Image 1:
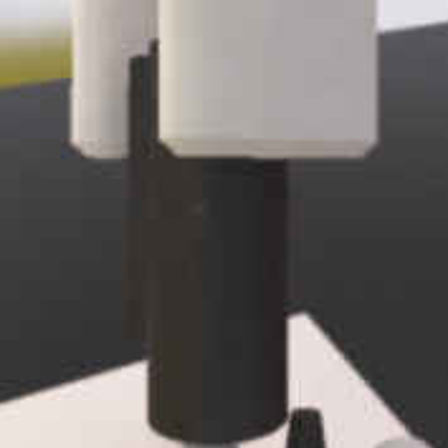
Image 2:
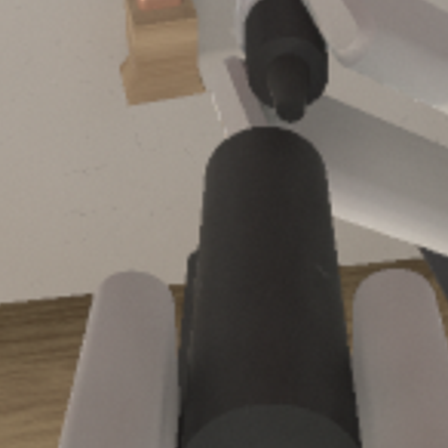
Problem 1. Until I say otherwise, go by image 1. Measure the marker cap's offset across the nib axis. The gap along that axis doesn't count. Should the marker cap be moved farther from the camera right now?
Yes

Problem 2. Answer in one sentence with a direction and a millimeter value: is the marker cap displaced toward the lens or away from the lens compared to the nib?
It is displaced 2 mm toward the lens.

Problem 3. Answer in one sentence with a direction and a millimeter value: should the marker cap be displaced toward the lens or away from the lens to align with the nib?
It should be displaced 2 mm away from the lens.

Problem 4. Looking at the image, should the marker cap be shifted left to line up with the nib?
No

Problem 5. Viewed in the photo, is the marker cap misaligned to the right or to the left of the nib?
Left

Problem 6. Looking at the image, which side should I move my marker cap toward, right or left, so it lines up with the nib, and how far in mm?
Right, 9 mm
